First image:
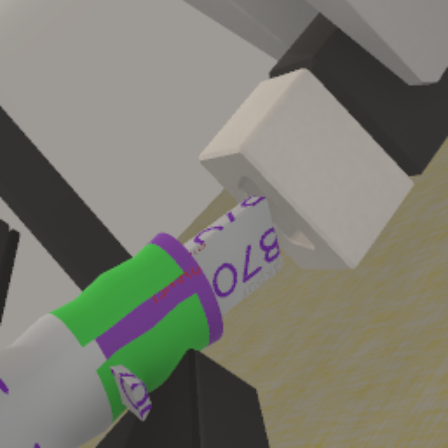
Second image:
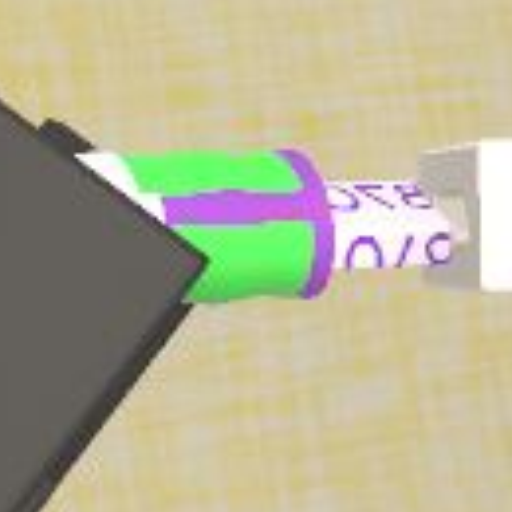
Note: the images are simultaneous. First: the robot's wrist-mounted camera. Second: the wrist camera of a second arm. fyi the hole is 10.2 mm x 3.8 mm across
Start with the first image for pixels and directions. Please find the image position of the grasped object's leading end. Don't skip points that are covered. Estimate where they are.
[266, 227]
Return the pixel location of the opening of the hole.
[272, 213]
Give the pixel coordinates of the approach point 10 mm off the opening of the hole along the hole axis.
[213, 290]
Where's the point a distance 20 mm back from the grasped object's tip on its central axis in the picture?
[108, 346]
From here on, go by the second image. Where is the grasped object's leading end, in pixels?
[426, 218]
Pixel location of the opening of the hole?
[448, 217]
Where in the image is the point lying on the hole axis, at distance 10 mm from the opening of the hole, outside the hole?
[312, 220]
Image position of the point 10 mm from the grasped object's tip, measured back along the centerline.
[302, 222]
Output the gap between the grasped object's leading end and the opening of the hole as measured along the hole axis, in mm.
2 mm
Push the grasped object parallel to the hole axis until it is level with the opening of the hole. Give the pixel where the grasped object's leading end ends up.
[446, 217]
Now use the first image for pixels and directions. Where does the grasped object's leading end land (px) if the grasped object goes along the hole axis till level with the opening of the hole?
[275, 216]
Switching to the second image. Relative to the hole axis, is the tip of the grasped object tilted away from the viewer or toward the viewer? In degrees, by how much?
away, 15°
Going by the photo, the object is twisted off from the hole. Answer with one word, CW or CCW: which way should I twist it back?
CCW
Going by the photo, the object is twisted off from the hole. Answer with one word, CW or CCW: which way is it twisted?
CW
